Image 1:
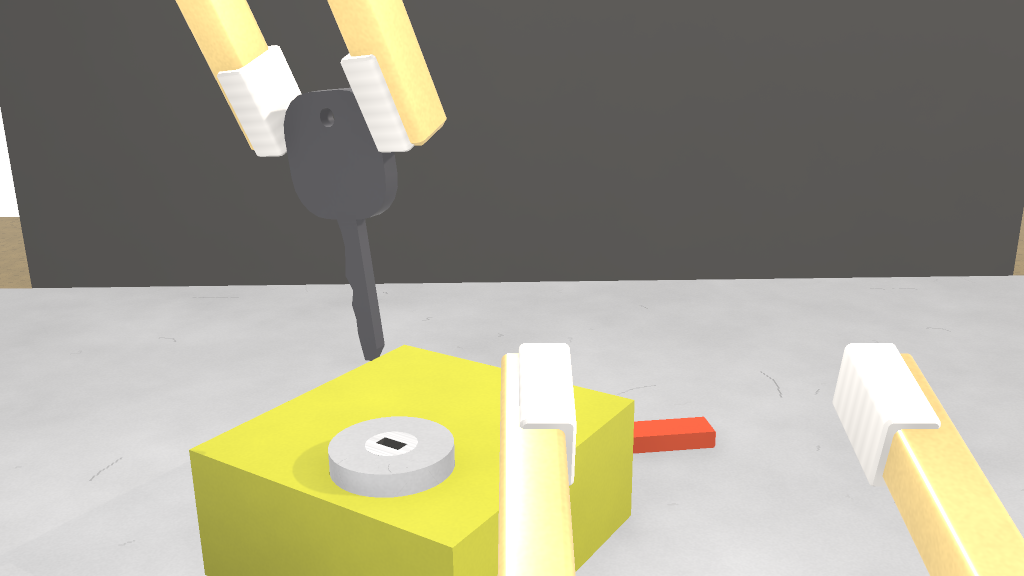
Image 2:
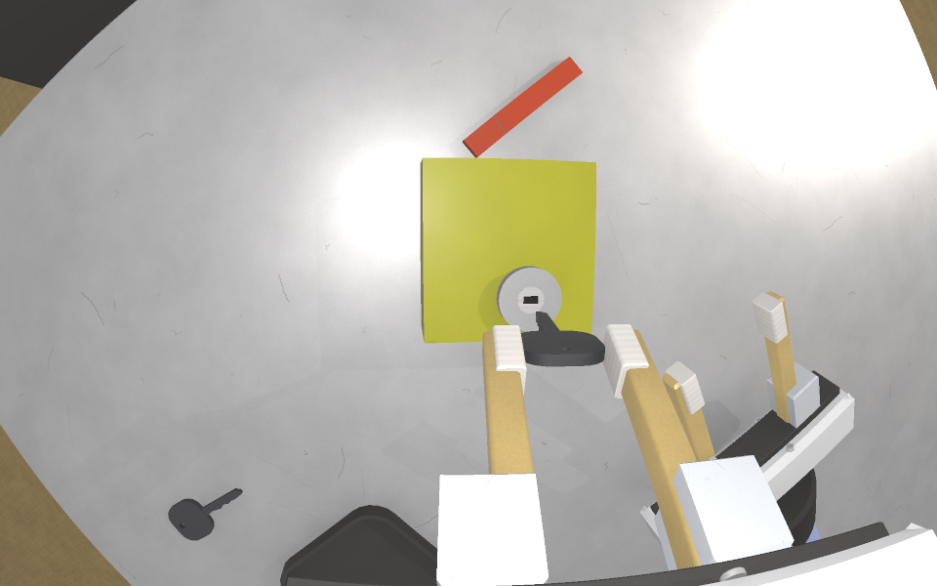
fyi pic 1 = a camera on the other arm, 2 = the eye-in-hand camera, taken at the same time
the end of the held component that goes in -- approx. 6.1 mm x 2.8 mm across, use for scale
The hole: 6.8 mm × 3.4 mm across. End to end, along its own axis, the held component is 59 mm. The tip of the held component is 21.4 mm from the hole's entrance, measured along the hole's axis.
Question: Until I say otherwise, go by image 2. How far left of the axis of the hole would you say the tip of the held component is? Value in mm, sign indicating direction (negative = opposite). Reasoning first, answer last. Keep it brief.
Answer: Tip at [538, 314], hole at [530, 299]
Gap along the axis ≈ 21.4 mm
Pushed straight in, it lands at [525, 304]
Its miss has a component of 5.1 px left
Scale that way ≈ 2.19 px/mm
Offset = 5.1 / 2.19 = 2.3 mm
Answer: +2.3
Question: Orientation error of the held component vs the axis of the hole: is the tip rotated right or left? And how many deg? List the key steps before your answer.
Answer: Tip at [538, 314]
50 mm back along its center line: [562, 351]
If it were straight, that would be at [579, 347]
The difference has a component of 16.6 px left
At about 3.05 px/mm, that's 16.6 / 3.05 = 5.4 mm
Its rear end leans asin(5.4 / 50) = 6° that way, so its tip points right
Answer: Right, 6°
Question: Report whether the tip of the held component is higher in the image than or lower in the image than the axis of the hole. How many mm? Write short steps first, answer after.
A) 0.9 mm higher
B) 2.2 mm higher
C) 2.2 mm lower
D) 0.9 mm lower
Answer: Tip at [538, 314], hole at [530, 299]
Gap along the axis ≈ 21.4 mm
Pushed straight in, it lands at [525, 304]
Its miss has a component of 4.8 px down in the image
Scale that way ≈ 2.23 px/mm
Offset = 4.8 / 2.23 = 2.2 mm
Answer: C
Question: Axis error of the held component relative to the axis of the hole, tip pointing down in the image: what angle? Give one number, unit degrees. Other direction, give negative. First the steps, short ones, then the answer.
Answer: Tip at [538, 314]
50 mm back along its center line: [562, 351]
If it were straight, that would be at [579, 347]
The difference has a component of 2.8 px down in the image
At about 3.12 px/mm, that's 2.8 / 3.12 = 0.9 mm
Its rear end leans asin(0.9 / 50) = 1° that way, so its tip points up in the image
Answer: -1
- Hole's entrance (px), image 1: [391, 443]
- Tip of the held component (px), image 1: [372, 358]
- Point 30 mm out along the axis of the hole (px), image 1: [384, 321]
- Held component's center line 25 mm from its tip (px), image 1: [354, 249]
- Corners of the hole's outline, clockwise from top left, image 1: [375, 443], [384, 437], [407, 444], [398, 450]
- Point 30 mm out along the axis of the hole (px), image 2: [549, 313]
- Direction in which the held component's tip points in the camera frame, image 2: [0.00, -0.19, 0.98]
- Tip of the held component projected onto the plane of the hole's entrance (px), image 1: [377, 444]
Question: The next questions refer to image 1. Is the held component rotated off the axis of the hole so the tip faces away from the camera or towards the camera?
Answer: Towards
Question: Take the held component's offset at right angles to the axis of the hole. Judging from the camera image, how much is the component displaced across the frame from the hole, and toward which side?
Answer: 3.2 mm toward the left
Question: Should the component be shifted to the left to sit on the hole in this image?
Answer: No
